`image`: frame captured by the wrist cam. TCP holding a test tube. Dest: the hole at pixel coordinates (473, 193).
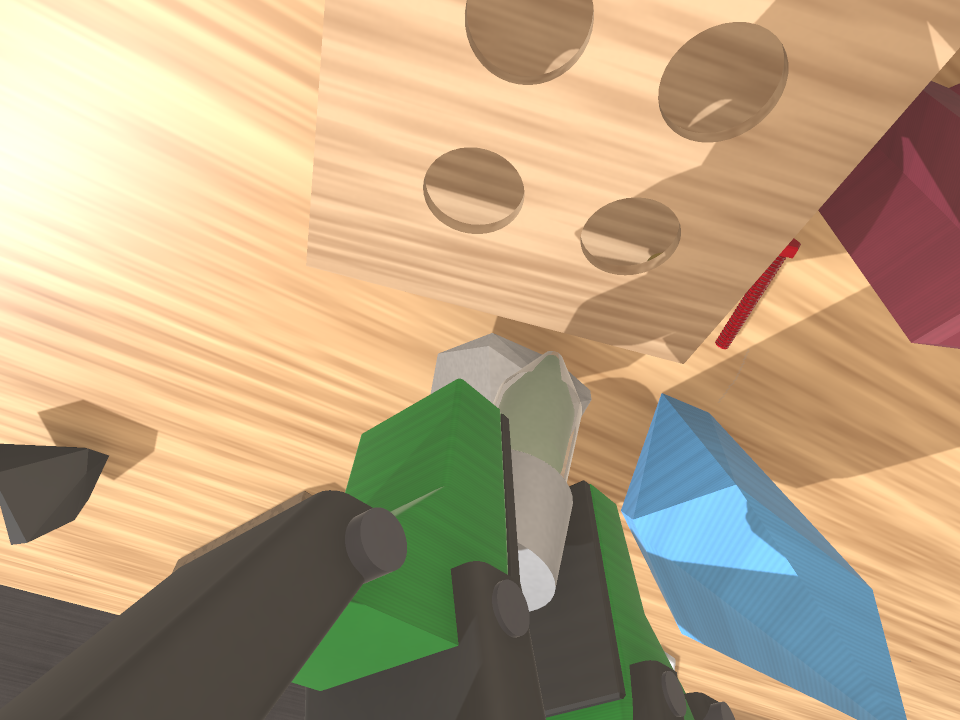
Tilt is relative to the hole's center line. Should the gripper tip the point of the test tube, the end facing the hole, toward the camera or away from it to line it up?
Toward the camera

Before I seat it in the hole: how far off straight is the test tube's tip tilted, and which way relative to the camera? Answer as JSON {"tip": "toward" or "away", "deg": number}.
{"tip": "away", "deg": 11}

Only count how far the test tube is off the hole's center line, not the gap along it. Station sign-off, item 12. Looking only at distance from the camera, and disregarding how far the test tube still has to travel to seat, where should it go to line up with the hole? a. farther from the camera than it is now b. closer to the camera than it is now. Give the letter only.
b

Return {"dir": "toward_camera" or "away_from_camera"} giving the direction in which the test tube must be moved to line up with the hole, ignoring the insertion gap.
{"dir": "toward_camera"}

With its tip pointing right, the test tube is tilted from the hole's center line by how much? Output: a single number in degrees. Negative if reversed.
+11

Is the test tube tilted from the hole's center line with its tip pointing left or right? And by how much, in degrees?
right, 11 degrees

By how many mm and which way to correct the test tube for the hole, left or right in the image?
13.9 mm left

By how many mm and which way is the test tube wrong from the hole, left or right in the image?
13.9 mm right
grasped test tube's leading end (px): (552, 358)
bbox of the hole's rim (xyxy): [423, 147, 524, 234]
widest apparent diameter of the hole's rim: 102 px
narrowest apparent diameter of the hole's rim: 85 px
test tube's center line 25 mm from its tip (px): (519, 467)
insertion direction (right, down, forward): [0.09, -0.77, 0.64]
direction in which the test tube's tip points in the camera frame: [0.27, -0.60, 0.75]
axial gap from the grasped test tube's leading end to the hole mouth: 3.7 mm
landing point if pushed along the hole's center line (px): (553, 342)
